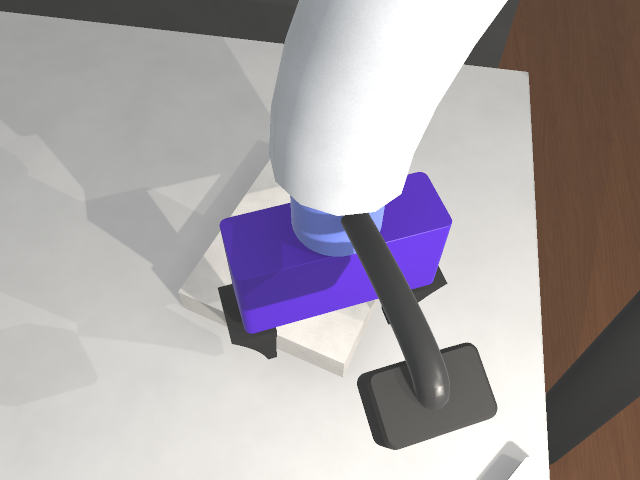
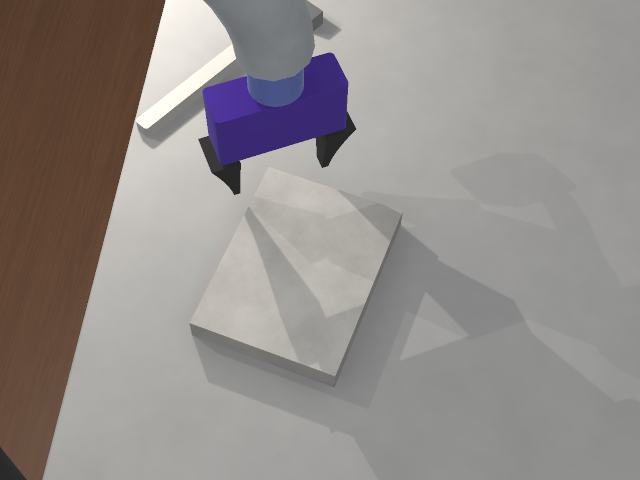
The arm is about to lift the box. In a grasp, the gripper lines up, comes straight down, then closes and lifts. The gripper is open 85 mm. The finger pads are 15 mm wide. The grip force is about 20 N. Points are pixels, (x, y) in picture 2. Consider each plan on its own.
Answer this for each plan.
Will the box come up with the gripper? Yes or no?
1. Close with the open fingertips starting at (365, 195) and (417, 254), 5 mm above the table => No
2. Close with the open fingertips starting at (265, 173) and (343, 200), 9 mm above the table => No
